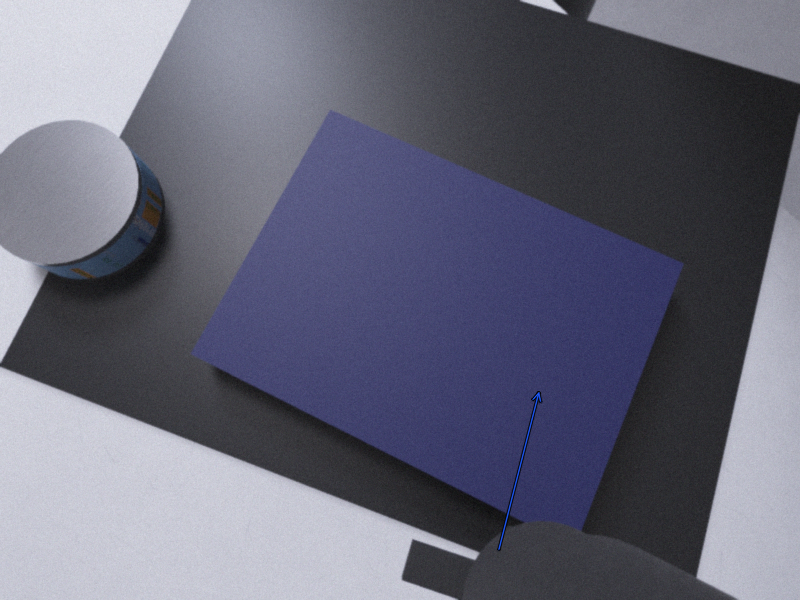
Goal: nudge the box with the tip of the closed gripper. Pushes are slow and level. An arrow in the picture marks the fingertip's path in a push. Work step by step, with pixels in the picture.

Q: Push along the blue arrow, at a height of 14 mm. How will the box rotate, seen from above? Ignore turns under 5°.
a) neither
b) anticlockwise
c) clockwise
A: Center of mass: [439, 313]
Path: [498, 549] to [538, 392]
Looking along the push, its line passes 63 mm right of the center of mass.
Pushing on the right turns it counterclockwise.
Answer: b
